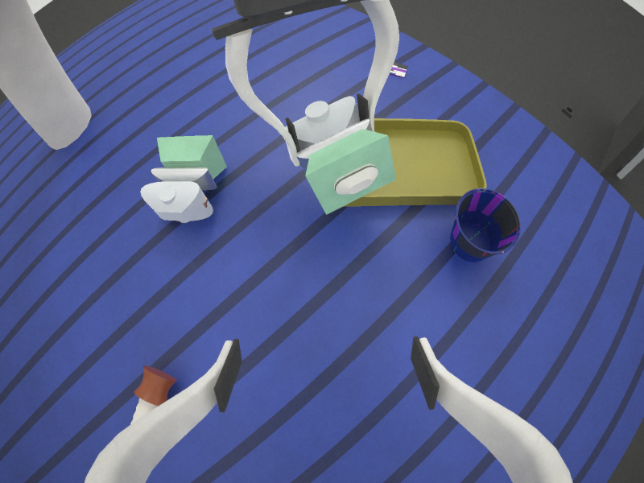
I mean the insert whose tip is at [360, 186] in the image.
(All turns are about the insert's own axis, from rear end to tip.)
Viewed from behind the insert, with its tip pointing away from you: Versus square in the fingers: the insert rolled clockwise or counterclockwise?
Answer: clockwise
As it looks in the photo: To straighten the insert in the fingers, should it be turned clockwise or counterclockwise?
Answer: clockwise
